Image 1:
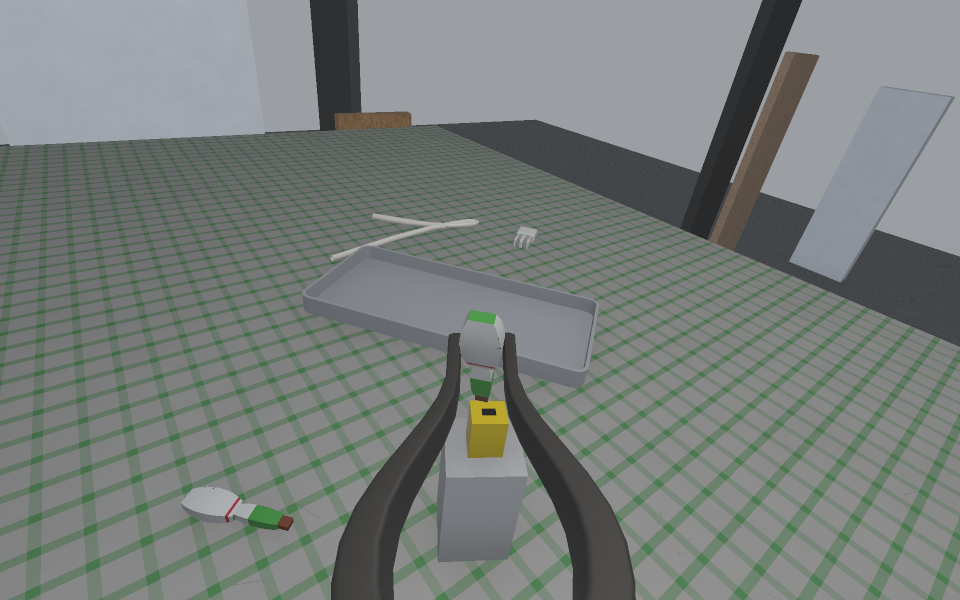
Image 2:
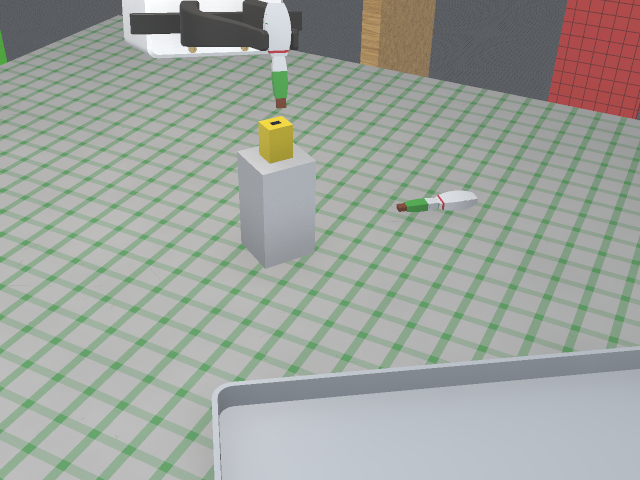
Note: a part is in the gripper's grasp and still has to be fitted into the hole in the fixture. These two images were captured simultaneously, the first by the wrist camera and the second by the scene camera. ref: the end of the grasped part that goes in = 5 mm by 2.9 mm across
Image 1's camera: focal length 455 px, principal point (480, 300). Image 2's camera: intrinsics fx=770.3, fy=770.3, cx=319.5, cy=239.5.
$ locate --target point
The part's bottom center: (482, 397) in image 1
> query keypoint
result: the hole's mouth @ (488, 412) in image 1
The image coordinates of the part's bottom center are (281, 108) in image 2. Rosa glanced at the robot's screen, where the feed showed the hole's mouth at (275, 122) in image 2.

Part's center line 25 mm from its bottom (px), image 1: (482, 365)
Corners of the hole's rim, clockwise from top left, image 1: (481, 408), (495, 408), (496, 415), (482, 415)
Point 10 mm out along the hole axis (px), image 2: (275, 105)
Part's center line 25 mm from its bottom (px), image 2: (278, 59)
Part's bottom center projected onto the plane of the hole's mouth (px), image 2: (281, 121)
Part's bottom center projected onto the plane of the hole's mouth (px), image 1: (480, 412)
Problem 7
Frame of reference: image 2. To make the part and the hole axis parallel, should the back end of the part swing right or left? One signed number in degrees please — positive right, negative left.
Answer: 2
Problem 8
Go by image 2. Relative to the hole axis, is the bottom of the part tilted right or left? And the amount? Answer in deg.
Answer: 2 deg right
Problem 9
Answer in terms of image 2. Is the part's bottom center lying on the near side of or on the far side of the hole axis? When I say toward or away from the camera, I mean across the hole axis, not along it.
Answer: Far side
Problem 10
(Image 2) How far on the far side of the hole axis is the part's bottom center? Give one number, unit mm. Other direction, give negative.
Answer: 2
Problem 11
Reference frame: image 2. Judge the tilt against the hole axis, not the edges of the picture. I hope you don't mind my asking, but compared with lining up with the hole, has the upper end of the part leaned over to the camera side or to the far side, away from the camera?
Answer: Far side
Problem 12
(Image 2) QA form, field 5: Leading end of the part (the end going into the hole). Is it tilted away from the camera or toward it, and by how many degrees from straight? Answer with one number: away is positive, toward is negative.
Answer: -20°
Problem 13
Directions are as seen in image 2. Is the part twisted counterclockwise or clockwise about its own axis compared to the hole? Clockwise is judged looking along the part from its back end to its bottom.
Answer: Clockwise
